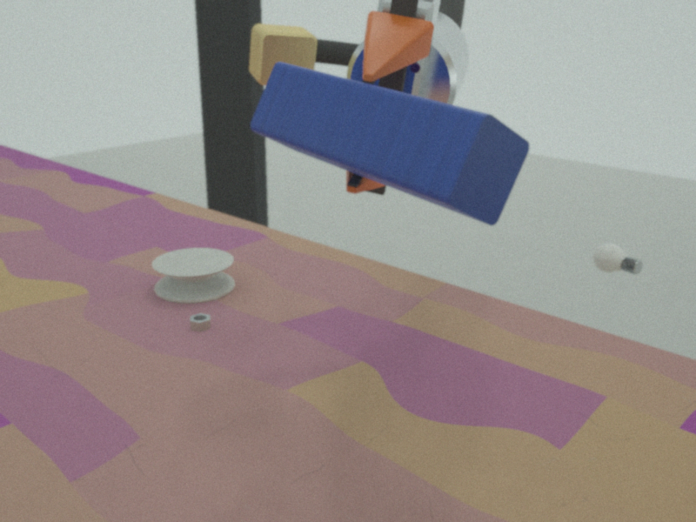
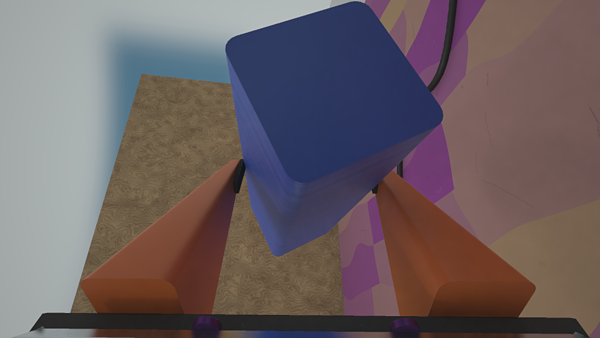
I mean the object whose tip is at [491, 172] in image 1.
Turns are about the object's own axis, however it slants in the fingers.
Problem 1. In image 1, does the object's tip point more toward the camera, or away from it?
Toward
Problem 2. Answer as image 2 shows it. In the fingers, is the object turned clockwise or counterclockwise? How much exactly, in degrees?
26.8° counterclockwise
